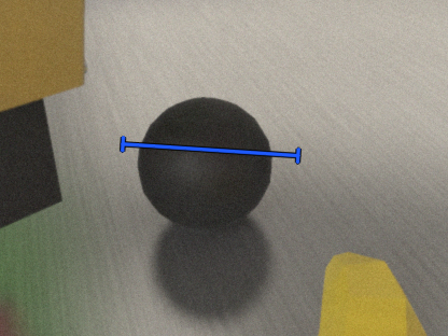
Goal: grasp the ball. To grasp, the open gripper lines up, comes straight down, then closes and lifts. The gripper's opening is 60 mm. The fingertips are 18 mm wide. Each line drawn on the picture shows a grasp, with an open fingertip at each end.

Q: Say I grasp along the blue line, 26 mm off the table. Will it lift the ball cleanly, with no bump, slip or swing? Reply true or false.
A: true
